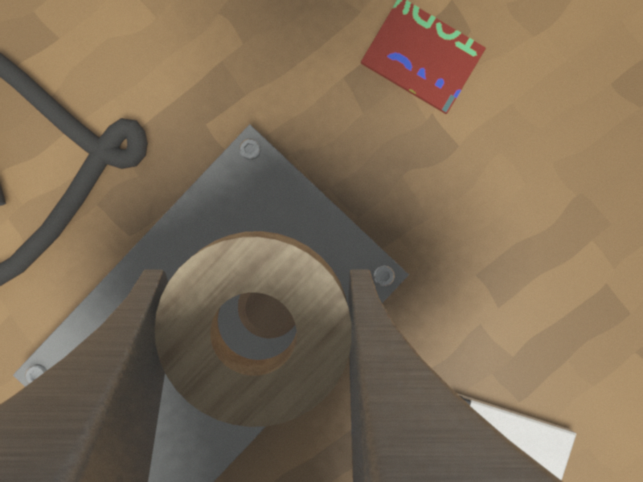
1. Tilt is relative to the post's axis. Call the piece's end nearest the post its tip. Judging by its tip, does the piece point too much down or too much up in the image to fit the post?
up

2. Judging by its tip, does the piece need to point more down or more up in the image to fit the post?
down

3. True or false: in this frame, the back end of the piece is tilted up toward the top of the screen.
False
